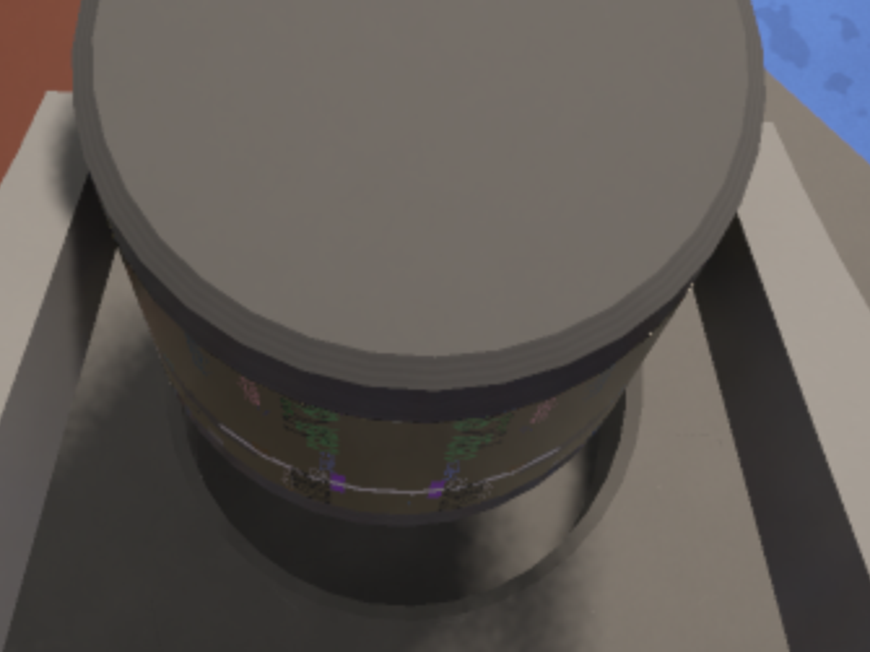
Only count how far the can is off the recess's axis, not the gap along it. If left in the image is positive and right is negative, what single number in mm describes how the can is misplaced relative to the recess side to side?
+2.4 mm

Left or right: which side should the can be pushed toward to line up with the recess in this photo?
right

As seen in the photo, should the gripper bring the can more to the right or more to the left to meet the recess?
It should bring it more to the right.
